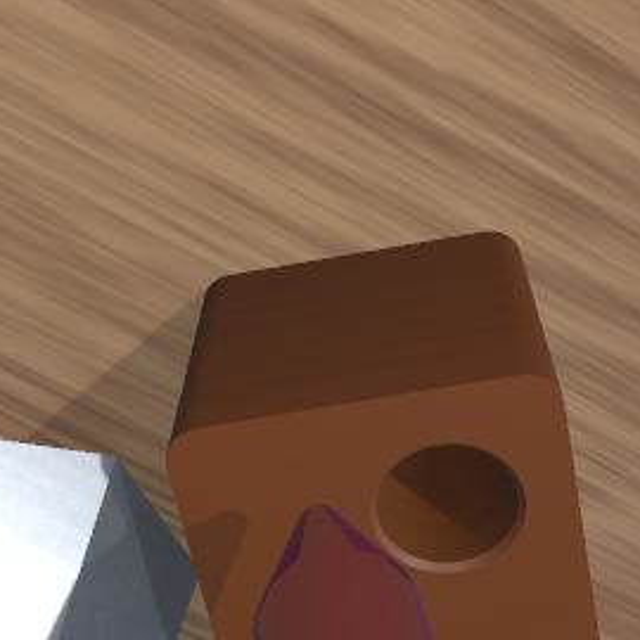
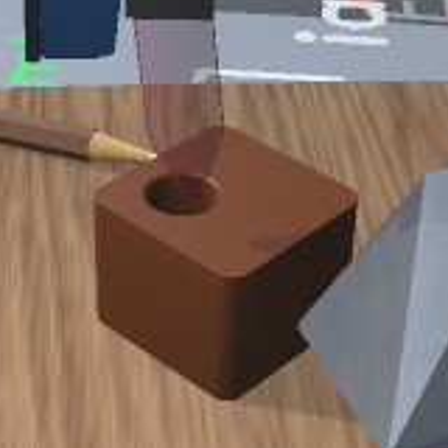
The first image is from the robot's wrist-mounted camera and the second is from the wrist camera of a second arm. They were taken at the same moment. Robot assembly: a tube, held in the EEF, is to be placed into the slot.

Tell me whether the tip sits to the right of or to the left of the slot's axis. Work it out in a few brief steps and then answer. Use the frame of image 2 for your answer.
Tip at (192, 194), slot at (182, 192)
Gap along the axis ≈ 10.5 mm
Pushed straight in, it lands at (192, 236)
Its miss has a component of 10.3 px to the right
Scale that way ≈ 4.74 px/mm
Offset = 10.3 / 4.74 = 2.2 mm
=> Right
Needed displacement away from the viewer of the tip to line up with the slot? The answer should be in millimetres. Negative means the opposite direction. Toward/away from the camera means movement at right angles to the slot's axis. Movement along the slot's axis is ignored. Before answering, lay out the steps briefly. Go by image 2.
Image 2: tip at (192, 194), slot at (182, 192)
Image 1: tip at (317, 520), slot at (448, 509)
Let g be the gap along the axis, d the offset away from image 2's camera, and s the offset to the right in image 2
s ≈ 2.2 mm
In image 2 it looks -0.2 mm out along the axis: 0.82 g + 0.57 d = -0.2
In image 1 it looks -12.9 mm across the axis (right is positive): 0.73 d - 0.68 s = -12.9
Solving: g = 10.6 mm, d = -15.6 mm
=> 15.6
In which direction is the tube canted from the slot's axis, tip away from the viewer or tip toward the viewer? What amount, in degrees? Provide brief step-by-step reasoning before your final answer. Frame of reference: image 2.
If it were straight, the tube would be seen about 55° from end-on
It's seen about 62° from end-on
Its tail end leans 62 - 55 = 7° away from the viewer, so its tip points toward the viewer
=> Toward, 7°
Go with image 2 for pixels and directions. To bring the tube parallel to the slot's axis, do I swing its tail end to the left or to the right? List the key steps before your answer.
Tip at (192, 194)
30 mm back along its center line: (177, 56)
If it were straight, that would be at (195, 63)
The difference has a component of 17.6 px to the left
At about 5.25 px/mm, that's 17.6 / 5.25 = 3.4 mm
Its tail end leans asin(3.4 / 30) = 7° that way, so its tip points to the right
=> Right
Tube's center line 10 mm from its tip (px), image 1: (332, 592)
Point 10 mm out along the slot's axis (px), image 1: (455, 576)
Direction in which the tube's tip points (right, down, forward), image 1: [-0.18, -0.29, 0.94]
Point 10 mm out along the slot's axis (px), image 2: (183, 153)
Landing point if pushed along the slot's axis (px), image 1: (320, 453)
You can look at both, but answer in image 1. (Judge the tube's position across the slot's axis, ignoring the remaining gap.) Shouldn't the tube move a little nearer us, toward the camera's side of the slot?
No
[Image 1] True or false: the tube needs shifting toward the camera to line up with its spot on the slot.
False
